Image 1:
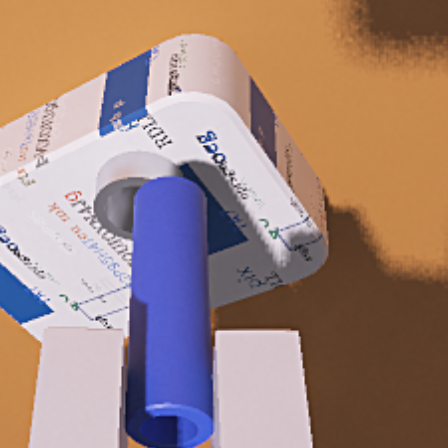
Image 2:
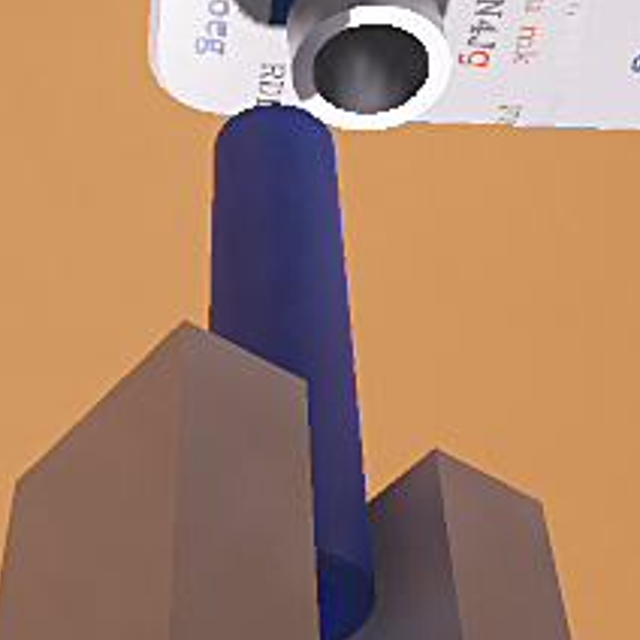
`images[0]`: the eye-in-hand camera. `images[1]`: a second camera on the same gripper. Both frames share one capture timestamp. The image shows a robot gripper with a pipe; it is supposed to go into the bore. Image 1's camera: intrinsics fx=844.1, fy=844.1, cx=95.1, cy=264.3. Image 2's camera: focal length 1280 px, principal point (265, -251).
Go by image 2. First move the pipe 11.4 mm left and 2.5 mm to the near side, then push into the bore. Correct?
No. That move goes the wrong way. Shift the pipe 11.4 mm right and 2.5 mm to the near side. Then slide it straight in.
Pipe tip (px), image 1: (169, 202)
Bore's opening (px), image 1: (138, 210)
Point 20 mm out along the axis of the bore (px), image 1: (130, 290)
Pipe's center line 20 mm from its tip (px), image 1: (169, 289)
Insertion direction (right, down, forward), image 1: [0.10, -0.75, 0.65]
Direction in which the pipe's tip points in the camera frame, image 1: [0.06, -0.75, 0.66]
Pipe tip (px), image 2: (274, 150)
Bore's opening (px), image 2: (371, 69)
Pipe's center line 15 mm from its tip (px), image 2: (277, 264)
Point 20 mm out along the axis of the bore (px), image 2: (397, 212)
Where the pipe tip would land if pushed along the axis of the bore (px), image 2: (270, 100)
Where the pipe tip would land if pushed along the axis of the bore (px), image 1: (171, 174)
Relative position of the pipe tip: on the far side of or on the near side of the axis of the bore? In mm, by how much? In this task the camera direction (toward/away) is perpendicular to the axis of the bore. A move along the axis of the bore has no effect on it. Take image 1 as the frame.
10.2 mm to the near side
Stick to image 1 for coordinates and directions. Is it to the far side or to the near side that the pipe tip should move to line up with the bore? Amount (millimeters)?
10.2 mm to the far side
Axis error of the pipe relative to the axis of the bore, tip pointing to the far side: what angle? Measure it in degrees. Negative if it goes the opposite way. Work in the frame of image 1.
0
